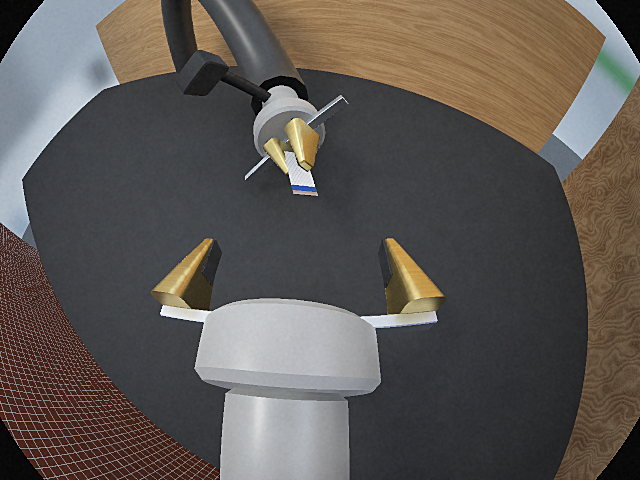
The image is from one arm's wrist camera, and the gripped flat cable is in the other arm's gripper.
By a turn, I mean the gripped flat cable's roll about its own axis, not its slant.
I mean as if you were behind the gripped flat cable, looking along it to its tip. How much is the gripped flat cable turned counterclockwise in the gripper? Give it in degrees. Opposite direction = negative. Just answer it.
-29.5
